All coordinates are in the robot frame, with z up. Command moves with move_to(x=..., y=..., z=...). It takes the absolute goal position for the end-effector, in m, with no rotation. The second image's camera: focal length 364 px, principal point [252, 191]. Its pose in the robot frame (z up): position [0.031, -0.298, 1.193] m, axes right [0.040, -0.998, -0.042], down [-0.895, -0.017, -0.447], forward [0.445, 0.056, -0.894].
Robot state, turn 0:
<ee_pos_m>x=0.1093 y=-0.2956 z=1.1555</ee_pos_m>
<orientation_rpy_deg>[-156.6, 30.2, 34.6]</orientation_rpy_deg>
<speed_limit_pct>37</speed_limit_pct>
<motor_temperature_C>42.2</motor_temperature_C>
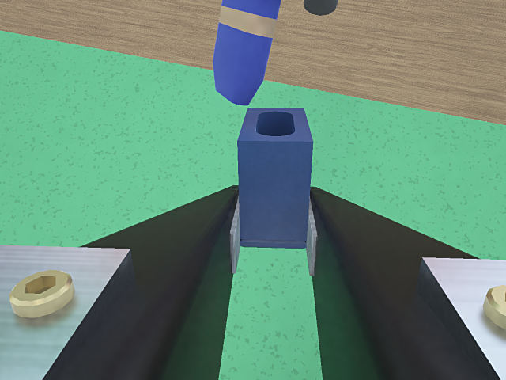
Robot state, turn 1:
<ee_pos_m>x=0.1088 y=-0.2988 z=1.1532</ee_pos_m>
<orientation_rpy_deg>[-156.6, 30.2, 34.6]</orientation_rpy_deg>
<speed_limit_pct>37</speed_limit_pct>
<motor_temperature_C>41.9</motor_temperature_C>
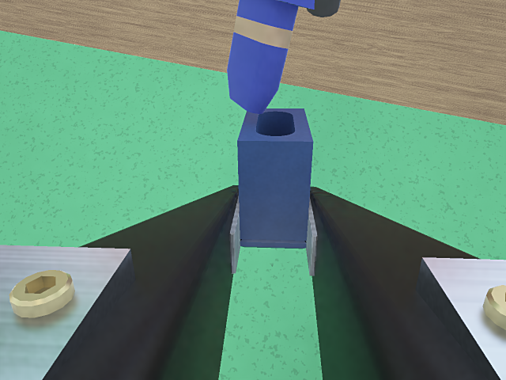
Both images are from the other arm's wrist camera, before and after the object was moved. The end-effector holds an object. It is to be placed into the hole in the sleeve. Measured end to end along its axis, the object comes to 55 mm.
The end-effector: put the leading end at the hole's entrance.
move_to(x=0.1050, y=-0.3059, z=1.1516)

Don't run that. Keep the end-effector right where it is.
move_to(x=0.1088, y=-0.2988, z=1.1532)
